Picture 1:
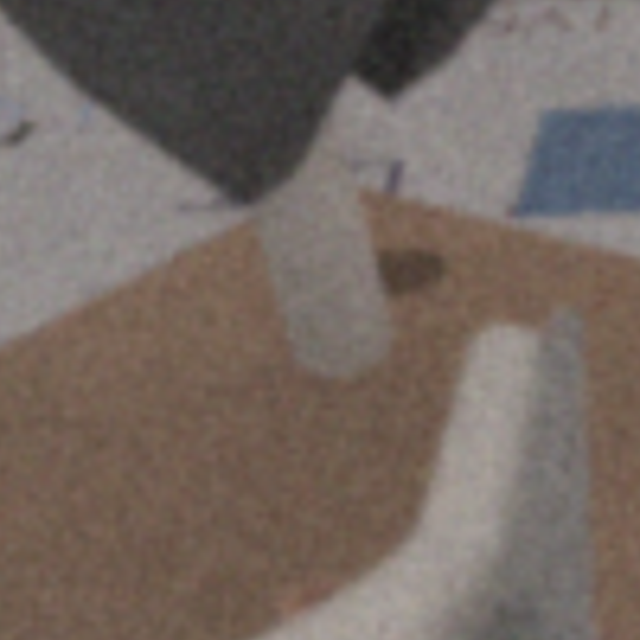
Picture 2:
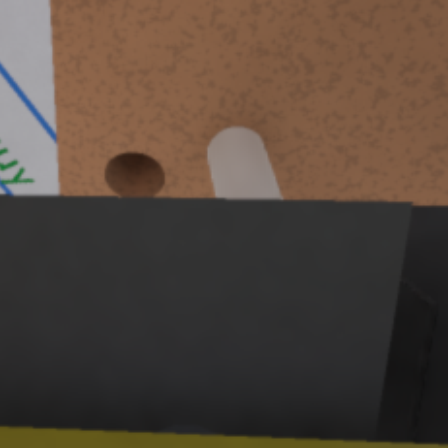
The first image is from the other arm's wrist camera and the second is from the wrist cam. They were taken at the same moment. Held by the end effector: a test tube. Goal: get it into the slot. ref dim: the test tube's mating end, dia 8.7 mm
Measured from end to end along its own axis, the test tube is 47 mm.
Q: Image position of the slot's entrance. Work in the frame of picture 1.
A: (393, 272)
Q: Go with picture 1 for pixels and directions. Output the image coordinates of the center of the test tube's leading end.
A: (345, 351)
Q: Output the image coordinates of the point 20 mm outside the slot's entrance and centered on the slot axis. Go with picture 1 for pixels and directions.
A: (362, 68)
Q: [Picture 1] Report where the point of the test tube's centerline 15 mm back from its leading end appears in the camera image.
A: (305, 205)
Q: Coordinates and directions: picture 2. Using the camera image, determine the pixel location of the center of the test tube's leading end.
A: (234, 147)
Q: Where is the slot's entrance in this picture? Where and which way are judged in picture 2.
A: (134, 176)
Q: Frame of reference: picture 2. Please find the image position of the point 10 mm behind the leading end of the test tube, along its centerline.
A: (244, 186)
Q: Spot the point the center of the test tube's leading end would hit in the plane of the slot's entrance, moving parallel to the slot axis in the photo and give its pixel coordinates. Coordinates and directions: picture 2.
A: (234, 143)
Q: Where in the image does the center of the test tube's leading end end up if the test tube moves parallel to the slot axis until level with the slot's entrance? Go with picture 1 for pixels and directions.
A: (347, 361)
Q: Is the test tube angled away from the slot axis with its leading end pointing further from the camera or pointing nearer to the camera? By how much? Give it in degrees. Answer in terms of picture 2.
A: Further, 3 degrees
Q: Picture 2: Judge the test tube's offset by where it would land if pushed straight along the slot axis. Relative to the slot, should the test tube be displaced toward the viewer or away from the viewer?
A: Away from the viewer
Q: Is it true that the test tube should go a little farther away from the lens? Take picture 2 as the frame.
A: Yes
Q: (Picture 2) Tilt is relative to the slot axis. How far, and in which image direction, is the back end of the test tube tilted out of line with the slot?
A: 9° to the right
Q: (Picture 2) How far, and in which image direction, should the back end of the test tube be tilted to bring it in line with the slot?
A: 9° to the left
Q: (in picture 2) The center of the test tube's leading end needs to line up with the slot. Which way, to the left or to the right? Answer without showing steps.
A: Left
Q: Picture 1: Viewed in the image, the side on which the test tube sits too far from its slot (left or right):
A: Left
